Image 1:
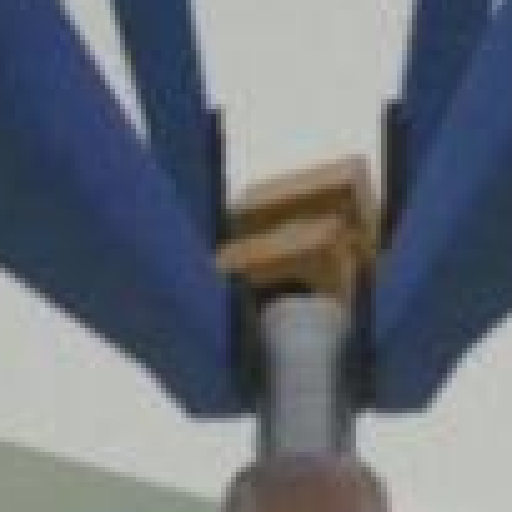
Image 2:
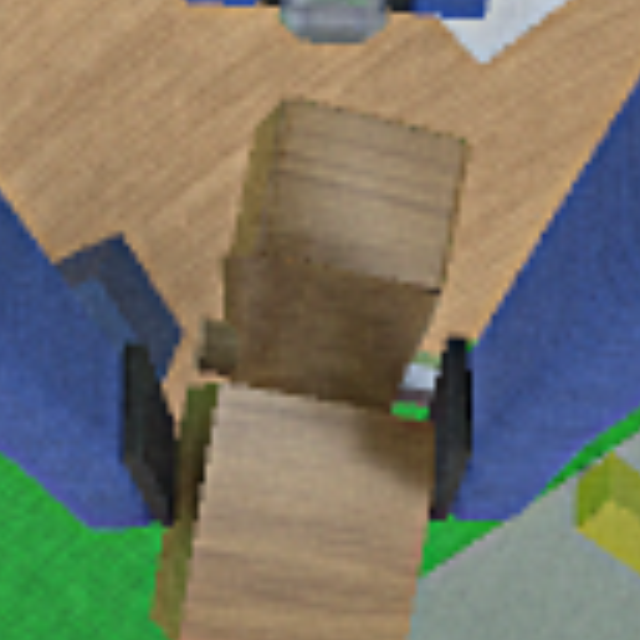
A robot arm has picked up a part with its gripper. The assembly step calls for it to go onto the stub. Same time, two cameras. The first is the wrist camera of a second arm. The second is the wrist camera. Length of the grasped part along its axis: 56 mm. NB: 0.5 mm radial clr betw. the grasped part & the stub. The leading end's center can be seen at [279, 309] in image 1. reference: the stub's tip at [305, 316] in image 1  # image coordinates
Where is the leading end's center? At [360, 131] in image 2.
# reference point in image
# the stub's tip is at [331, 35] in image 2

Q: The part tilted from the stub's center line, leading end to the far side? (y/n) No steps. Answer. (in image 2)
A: No

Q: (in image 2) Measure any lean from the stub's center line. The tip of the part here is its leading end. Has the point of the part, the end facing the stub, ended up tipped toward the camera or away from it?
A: Toward the camera

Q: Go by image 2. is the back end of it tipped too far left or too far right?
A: left

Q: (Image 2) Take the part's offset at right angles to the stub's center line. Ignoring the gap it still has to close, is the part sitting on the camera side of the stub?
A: No

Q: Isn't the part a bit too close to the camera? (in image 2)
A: No

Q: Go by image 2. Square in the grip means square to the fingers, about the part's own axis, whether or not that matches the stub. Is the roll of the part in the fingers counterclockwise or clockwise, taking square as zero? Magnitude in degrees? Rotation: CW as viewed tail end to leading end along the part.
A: Clockwise, 14.5°

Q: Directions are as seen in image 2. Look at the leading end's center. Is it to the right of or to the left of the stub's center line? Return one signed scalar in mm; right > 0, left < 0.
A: +4.0

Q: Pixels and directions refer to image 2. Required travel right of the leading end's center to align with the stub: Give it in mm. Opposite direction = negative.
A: -4.0

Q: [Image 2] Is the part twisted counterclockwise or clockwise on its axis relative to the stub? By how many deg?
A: Clockwise, 15.8°

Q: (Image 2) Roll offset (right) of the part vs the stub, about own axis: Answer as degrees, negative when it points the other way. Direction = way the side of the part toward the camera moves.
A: +15.8
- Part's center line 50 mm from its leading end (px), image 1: [317, 227]
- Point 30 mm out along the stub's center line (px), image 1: [306, 233]
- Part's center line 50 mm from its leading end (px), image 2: [278, 588]
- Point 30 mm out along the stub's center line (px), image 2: [309, 300]
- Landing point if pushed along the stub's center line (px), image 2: [366, 52]
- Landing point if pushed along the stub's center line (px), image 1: [278, 339]
